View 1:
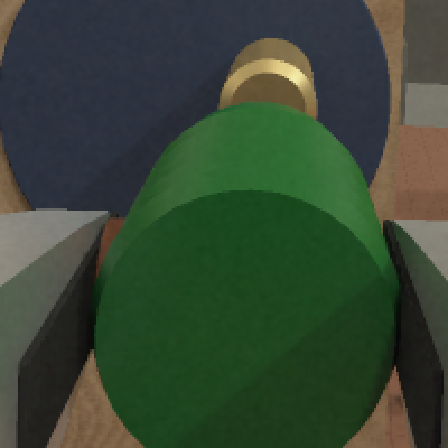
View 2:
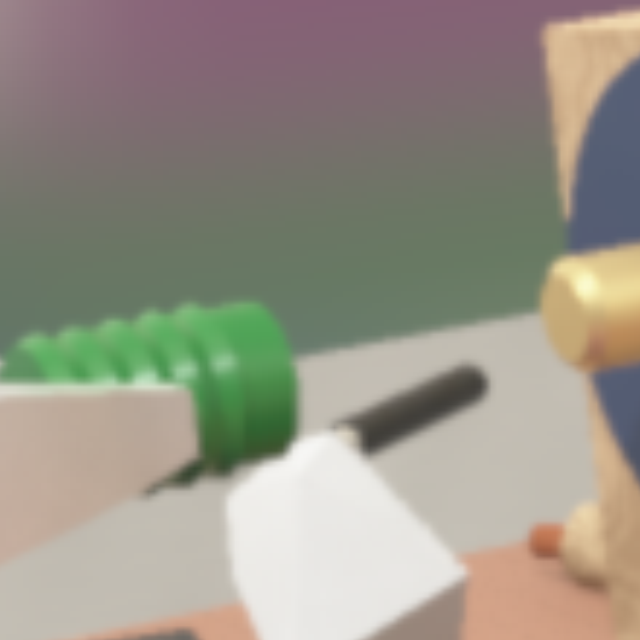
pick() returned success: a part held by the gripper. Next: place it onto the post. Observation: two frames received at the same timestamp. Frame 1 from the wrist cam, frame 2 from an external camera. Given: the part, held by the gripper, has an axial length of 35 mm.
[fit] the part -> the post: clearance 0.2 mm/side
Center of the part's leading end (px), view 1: [258, 197]
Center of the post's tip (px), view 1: [267, 110]
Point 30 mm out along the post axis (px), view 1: [262, 155]
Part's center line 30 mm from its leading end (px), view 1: [248, 307]
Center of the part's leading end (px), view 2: [264, 380]
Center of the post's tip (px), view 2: [564, 318]
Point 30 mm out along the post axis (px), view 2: [385, 355]
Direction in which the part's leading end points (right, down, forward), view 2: [0.86, -0.17, 0.48]
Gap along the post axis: 49.4 mm
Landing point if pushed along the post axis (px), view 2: [564, 318]
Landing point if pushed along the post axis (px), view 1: [267, 110]
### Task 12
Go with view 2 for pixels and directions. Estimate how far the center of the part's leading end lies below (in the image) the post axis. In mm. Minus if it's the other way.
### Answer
0.0
